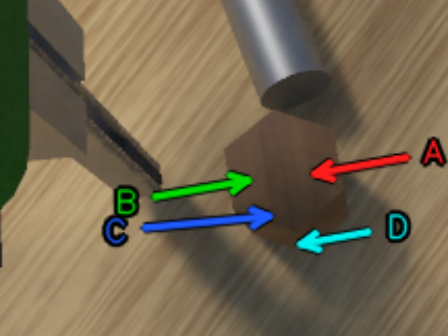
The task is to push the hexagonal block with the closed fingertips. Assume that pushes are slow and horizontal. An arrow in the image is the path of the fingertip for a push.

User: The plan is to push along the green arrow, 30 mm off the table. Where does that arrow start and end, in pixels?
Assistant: From (154, 196) to (247, 180)

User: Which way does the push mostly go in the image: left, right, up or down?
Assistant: right

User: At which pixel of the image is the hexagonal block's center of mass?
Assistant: (290, 184)

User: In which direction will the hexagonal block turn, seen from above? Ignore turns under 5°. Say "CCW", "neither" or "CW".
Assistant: neither
